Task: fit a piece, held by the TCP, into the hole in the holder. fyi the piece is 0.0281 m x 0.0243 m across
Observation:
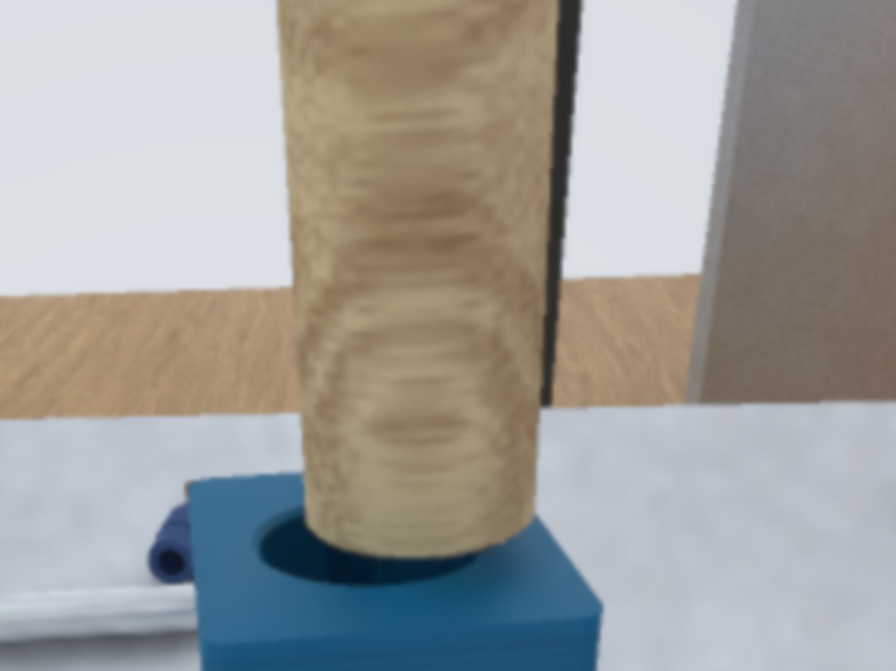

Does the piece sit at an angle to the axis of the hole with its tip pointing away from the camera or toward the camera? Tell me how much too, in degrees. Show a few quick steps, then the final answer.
Tip at [419, 514]
30 mm back along its center line: [417, 214]
If it were straight, that would be at [426, 213]
The difference has a component of 1.1 px toward the camera
At about 1.71 px/mm, that's 1.1 / 1.71 = 0.6 mm
Its rear end leans asin(0.6 / 30) = 1° that way, so its tip points away from the camera
Answer: Away, 1°
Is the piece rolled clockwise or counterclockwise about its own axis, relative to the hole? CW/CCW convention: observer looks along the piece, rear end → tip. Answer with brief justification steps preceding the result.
Across its tip, its midline runs from [312, 518] to [528, 510]
Matched to the hole, that would run from [313, 525] to [525, 503]
So it's rolled about 10° clockwise
Answer: Clockwise
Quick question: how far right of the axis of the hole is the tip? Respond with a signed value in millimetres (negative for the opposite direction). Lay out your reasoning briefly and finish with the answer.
Tip at [419, 514], hole at [369, 537]
Gap along the axis ≈ 3.4 mm
Pushed straight in, it lands at [418, 544]
Its miss has a component of 49.5 px right
Scale that way ≈ 9.22 px/mm
Offset = 49.5 / 9.22 = 5.4 mm
Answer: 5.4
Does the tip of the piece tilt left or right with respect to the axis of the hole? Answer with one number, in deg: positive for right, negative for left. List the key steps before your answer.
Tip at [419, 514]
30 mm back along its center line: [417, 214]
If it were straight, that would be at [426, 213]
The difference has a component of 9.7 px left
At about 10.69 px/mm, that's 9.7 / 10.69 = 0.9 mm
Its rear end leans asin(0.9 / 30) = 2° that way, so its tip points right
Answer: 2
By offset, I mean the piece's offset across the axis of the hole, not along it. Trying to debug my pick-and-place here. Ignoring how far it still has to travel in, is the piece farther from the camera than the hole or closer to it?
Closer
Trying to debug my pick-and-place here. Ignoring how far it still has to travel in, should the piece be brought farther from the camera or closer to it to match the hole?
Farther
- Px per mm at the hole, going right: 9.1
